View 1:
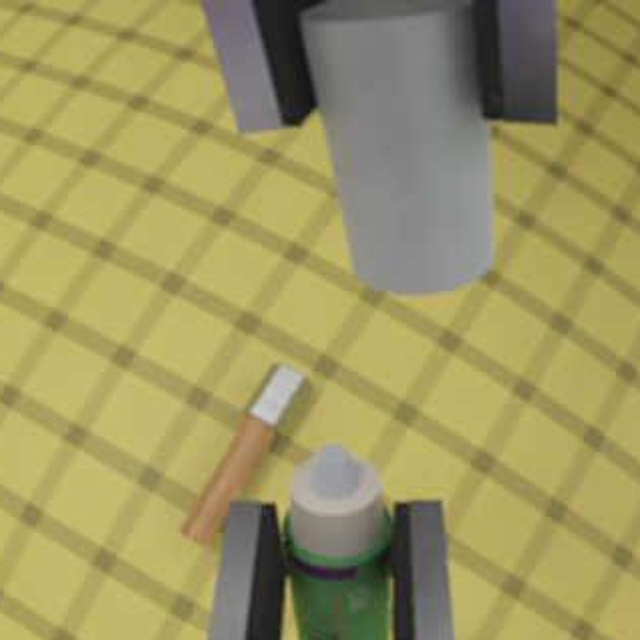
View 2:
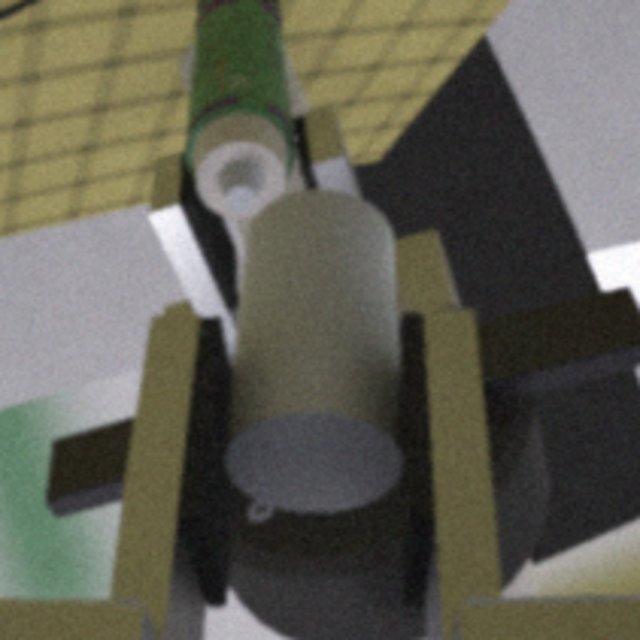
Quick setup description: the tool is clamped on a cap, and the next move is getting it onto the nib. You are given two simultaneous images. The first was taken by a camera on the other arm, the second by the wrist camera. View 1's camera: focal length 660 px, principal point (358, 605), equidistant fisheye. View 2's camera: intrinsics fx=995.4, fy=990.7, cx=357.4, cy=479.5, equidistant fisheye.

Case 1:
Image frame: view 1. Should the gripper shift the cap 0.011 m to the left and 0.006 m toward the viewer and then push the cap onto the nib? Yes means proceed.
No. Tilt the cap's back end 7.7° to the right and 8.1° away from the viewer, pivoting on its leading end. Then make that move, and slide it straight on.

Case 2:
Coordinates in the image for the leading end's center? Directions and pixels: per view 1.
(422, 256)

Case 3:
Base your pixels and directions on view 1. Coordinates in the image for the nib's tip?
(333, 453)

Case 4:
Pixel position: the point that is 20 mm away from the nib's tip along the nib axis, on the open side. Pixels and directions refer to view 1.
(326, 322)

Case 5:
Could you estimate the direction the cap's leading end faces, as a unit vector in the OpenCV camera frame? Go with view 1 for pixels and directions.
[0.15, 0.47, 0.87]

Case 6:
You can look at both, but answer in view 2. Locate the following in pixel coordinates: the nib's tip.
(241, 199)

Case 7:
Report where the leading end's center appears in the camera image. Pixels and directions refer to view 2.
(319, 243)

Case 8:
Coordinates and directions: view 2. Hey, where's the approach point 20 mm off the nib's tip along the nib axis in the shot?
(243, 280)

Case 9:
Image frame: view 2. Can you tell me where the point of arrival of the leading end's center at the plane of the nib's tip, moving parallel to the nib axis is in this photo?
(305, 141)

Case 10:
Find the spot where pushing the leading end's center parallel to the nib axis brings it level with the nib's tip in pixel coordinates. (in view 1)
(413, 426)

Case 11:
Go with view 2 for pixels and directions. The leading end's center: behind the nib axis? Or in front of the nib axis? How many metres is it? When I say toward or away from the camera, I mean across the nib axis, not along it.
in front, 0.008 m

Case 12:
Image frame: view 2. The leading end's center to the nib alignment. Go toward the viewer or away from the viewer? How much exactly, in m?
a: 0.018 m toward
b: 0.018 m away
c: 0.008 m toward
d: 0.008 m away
d

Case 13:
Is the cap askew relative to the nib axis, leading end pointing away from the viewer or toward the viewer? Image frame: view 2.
toward

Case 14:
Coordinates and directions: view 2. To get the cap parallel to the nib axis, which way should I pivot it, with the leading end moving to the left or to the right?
left

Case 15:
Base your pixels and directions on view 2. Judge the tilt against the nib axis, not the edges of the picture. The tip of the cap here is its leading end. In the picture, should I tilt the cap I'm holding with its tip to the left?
Yes
